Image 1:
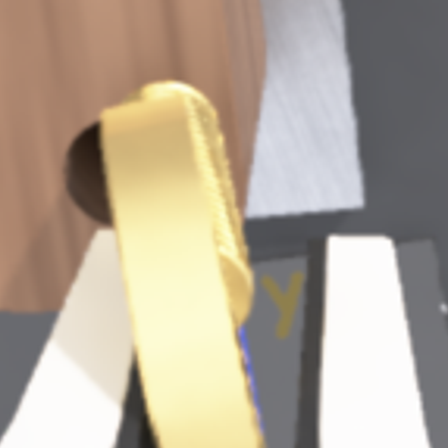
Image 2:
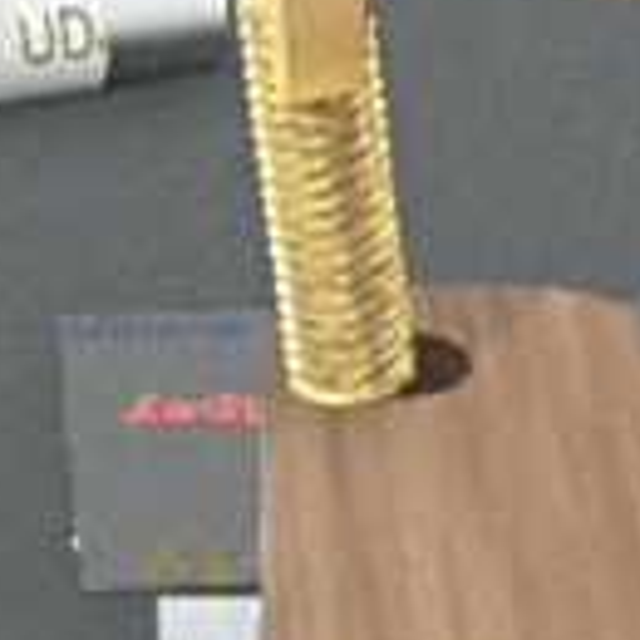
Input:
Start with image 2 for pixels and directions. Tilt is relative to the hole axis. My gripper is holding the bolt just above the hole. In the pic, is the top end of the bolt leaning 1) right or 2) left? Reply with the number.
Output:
2

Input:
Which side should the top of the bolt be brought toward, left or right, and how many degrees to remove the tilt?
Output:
Right, 9°

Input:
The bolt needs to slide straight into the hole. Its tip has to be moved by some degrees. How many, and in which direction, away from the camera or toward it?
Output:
2 degrees, away from the camera.

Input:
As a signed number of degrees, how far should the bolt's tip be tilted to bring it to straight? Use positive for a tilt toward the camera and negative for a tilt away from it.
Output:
-2°

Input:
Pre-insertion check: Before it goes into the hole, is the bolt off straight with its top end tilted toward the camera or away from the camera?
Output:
Its top end is tilted 2° away from the camera.

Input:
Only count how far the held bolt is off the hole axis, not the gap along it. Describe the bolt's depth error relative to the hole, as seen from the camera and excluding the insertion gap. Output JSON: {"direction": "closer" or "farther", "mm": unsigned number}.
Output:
{"direction": "closer", "mm": 5}

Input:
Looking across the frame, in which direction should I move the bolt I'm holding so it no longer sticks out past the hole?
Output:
To the right.

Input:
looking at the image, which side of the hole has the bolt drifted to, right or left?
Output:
left
